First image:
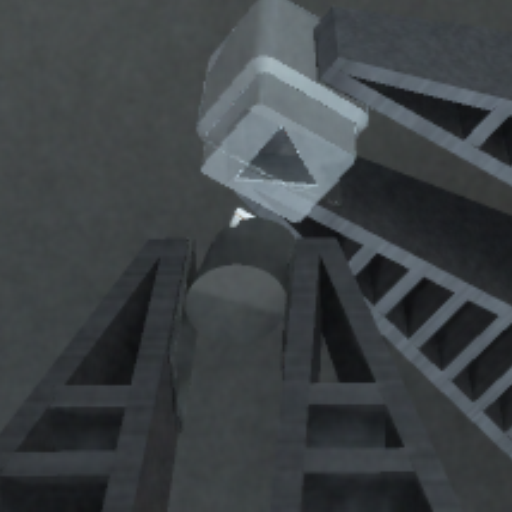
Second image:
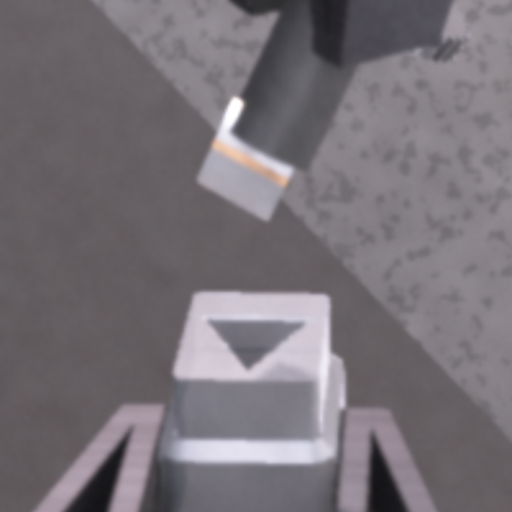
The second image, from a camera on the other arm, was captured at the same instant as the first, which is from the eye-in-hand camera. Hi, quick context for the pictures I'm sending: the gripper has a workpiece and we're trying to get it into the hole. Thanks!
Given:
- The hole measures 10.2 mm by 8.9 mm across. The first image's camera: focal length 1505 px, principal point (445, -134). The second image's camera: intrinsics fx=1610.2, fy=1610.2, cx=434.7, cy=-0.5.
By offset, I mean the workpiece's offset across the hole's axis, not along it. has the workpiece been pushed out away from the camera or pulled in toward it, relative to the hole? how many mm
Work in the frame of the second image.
pushed out away from the camera, 1 mm
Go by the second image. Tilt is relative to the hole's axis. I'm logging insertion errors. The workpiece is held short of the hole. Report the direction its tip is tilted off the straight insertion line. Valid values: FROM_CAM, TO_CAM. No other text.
TO_CAM
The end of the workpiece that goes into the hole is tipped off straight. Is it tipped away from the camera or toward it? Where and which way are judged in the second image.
toward
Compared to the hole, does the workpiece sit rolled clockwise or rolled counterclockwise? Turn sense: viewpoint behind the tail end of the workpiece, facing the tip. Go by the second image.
Counterclockwise
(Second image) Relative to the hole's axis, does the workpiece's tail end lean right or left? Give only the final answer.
Right
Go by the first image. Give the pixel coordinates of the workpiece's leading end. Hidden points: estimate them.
(258, 241)
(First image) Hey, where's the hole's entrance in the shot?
(277, 164)
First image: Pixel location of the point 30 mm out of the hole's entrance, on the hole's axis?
(258, 341)
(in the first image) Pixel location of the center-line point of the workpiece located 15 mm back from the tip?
(247, 271)
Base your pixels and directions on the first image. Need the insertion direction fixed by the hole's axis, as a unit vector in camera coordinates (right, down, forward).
[-0.03, -0.48, 0.88]
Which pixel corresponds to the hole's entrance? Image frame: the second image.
(254, 334)
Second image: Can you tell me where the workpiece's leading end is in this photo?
(242, 201)
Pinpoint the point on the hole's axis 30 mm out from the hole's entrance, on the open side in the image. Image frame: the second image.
(247, 47)
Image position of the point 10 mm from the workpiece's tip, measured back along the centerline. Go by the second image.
(287, 106)
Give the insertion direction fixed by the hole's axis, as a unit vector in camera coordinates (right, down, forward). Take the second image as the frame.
[-0.02, 0.94, 0.35]
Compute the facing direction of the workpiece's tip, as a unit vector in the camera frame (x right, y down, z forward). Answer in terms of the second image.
[-0.43, 0.90, 0.04]
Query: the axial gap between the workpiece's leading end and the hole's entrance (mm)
14
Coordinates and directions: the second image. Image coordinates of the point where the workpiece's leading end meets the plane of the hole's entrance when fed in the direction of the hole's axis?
(245, 328)
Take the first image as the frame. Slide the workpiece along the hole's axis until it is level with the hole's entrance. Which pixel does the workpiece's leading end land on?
(267, 165)
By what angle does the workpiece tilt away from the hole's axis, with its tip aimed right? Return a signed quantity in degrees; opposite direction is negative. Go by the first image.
2.8
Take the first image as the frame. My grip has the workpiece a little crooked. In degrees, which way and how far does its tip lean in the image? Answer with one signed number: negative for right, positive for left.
-2.8°
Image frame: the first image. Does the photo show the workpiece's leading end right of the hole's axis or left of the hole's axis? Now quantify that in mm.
1 mm left
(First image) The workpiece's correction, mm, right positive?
1 mm
